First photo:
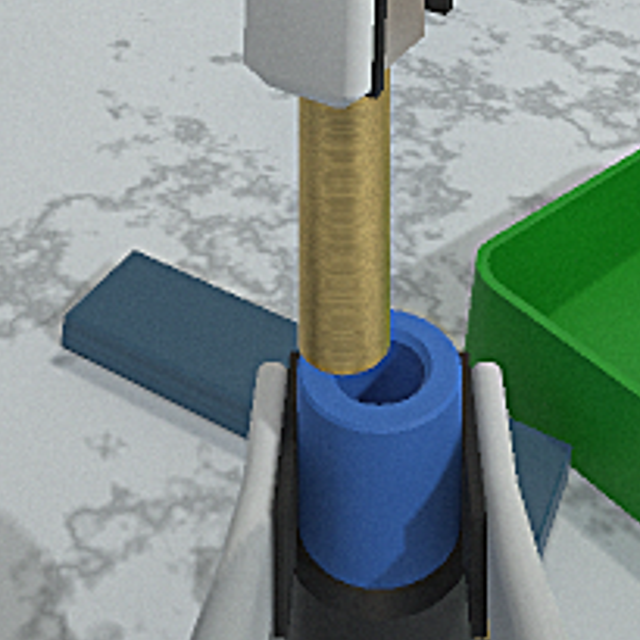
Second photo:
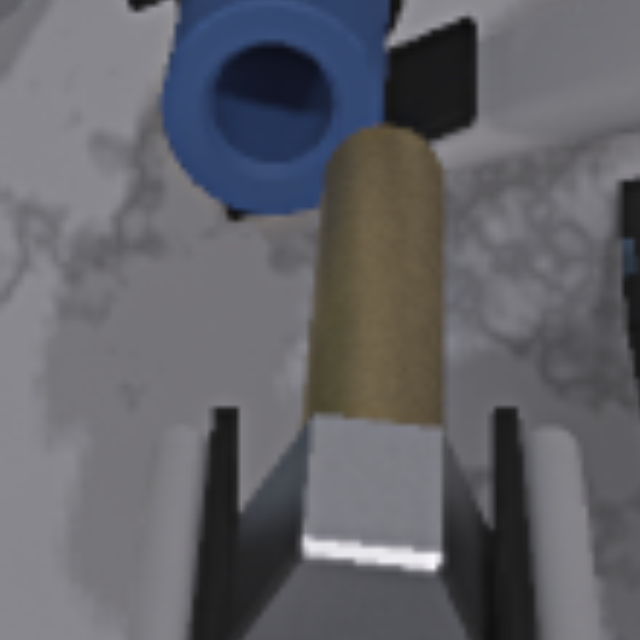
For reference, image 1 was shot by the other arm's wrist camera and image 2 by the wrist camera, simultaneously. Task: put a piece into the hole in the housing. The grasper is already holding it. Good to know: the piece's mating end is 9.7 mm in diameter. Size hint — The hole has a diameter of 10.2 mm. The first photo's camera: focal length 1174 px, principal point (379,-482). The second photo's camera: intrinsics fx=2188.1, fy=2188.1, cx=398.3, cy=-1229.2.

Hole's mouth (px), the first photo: (379,363)
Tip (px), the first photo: (344,343)
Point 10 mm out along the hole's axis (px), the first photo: (379,276)
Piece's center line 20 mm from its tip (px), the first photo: (344,155)
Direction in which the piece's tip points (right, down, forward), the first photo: [0.00, 1.00, 0.03]
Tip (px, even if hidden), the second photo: (384,181)
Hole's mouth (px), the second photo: (271,110)
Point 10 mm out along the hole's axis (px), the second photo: (260,193)
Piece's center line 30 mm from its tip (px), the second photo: (368,497)
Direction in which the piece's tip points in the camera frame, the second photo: [0.03, -0.04, 1.00]
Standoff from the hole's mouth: 8.9 mm
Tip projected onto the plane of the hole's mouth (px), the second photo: (388,108)
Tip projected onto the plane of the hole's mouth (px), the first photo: (344,427)

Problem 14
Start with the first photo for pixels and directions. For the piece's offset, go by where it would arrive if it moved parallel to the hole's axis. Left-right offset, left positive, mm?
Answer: 3.8 mm

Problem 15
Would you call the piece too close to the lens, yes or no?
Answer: Yes

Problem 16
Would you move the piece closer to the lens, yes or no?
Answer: No
